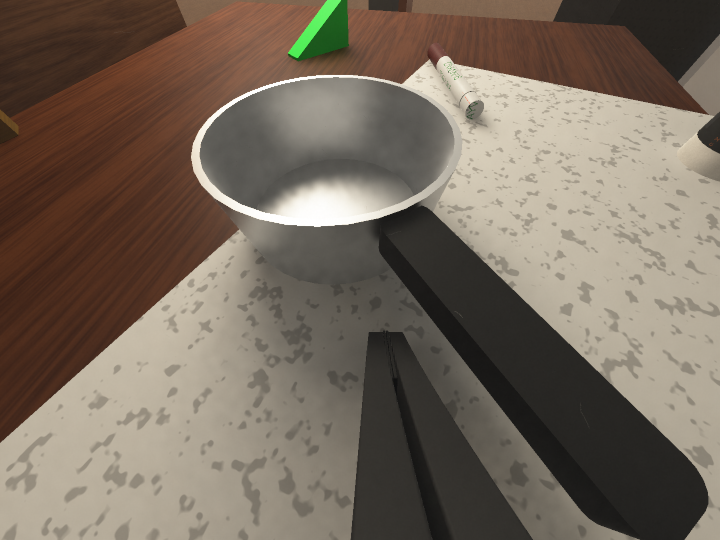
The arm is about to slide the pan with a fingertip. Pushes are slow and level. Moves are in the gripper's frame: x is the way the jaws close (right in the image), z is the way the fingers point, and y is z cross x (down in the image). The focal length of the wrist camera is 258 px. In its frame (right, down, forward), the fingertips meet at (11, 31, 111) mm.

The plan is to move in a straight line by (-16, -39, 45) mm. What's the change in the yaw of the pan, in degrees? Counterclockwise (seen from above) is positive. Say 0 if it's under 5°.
0

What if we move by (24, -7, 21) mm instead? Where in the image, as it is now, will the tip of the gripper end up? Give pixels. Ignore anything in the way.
(429, 306)

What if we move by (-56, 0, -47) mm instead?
(181, 442)

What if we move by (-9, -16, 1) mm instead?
(363, 305)
